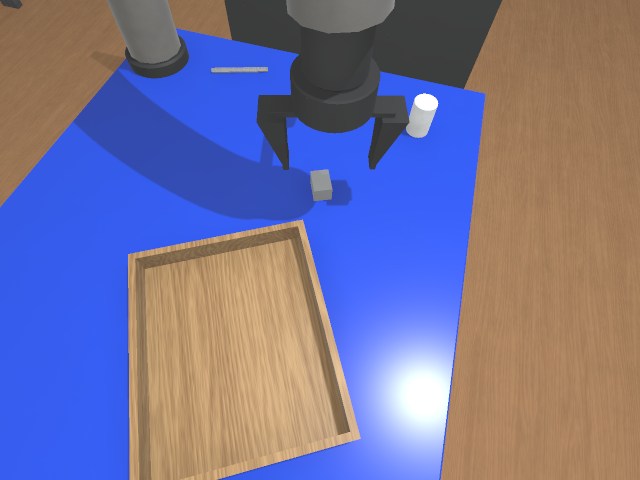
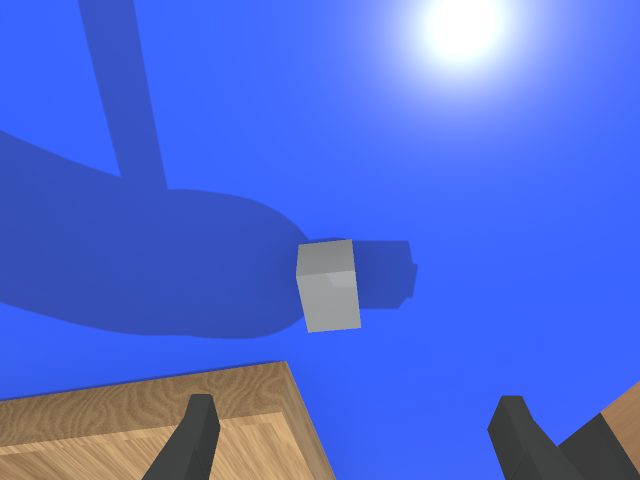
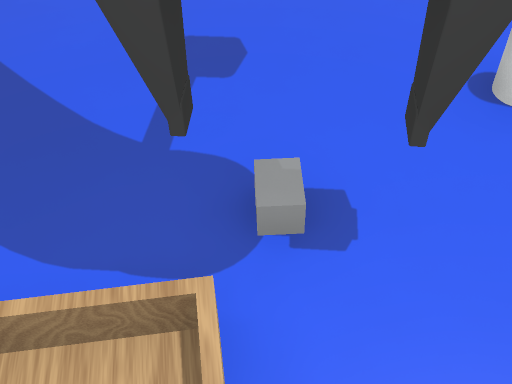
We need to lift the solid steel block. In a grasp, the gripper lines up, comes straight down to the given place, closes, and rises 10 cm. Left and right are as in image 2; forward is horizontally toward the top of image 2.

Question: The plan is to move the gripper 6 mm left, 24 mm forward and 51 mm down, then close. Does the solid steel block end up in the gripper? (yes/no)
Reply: yes

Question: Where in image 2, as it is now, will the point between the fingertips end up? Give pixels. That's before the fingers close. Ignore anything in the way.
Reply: [333, 256]

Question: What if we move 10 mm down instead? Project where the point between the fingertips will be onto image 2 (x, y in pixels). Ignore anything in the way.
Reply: [352, 385]

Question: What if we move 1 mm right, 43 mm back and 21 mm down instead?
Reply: [349, 425]
